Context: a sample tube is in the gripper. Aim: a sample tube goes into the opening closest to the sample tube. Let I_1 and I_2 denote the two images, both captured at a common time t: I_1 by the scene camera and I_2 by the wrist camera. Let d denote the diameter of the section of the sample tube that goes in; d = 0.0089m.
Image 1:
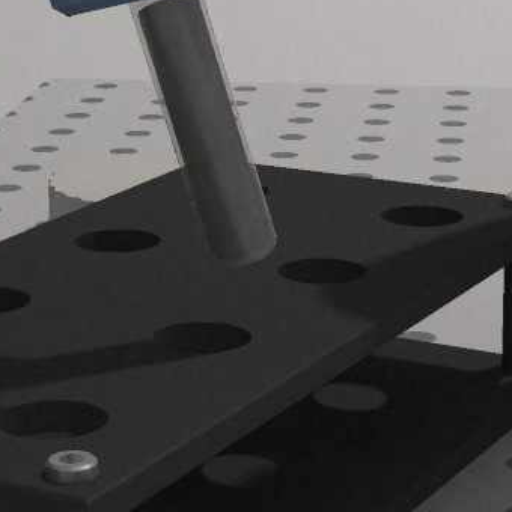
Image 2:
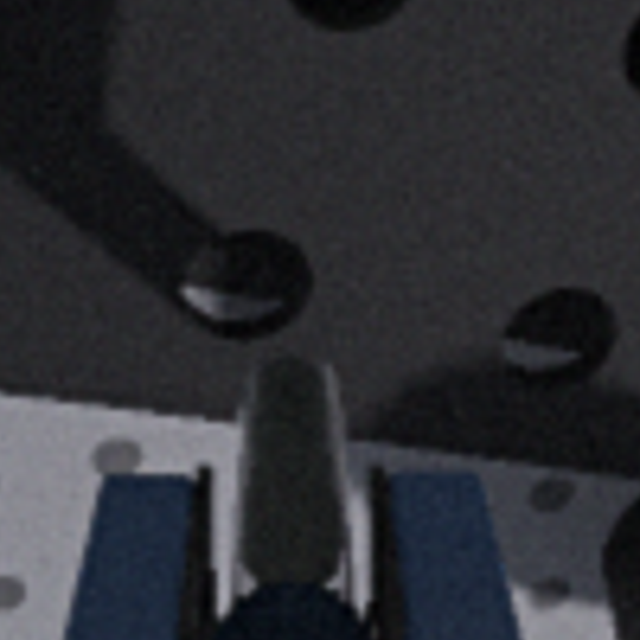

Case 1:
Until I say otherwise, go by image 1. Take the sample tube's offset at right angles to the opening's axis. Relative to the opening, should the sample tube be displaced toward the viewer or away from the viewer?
Toward the viewer
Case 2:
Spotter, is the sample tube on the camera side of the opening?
No
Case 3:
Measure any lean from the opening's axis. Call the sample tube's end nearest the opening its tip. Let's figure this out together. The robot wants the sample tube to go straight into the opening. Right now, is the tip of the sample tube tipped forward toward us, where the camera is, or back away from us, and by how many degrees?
Back away from us, 5 degrees.
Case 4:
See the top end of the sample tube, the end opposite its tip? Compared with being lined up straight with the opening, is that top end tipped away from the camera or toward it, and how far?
Toward the camera, 5 degrees.
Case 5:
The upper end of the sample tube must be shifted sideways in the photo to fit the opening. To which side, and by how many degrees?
Right, 16°
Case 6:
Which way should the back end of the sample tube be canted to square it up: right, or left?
It should be canted right.
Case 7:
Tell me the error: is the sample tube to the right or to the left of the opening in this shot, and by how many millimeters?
To the right, 5 millimeters
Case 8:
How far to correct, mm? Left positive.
5 mm
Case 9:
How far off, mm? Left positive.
-5 mm
